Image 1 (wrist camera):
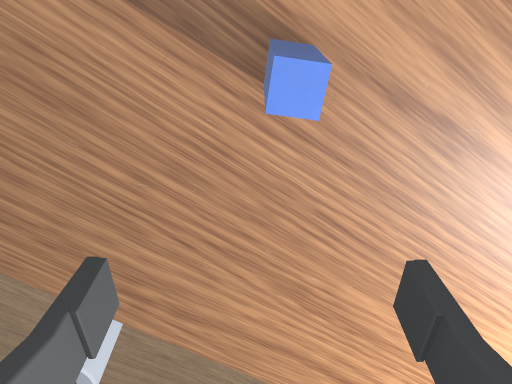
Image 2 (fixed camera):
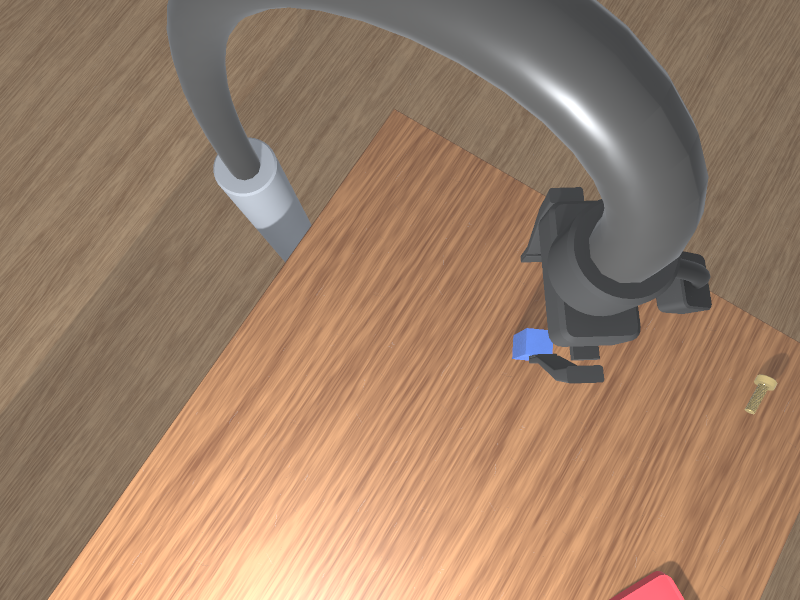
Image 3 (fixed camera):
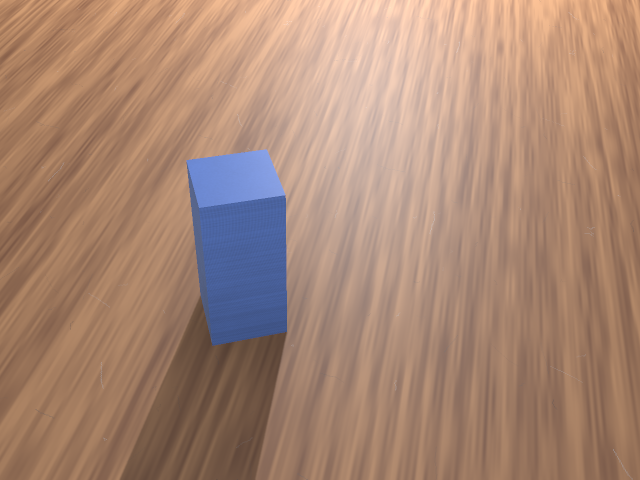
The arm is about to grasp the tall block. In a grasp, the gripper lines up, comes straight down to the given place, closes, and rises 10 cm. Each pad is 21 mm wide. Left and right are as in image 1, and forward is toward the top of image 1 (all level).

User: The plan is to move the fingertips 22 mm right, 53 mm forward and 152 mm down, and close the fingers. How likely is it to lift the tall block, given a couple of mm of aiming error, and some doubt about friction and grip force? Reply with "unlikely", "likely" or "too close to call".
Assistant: likely

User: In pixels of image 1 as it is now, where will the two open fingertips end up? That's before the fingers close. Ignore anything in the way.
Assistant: (218, 42) and (367, 43)

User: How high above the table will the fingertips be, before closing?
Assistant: 34 mm
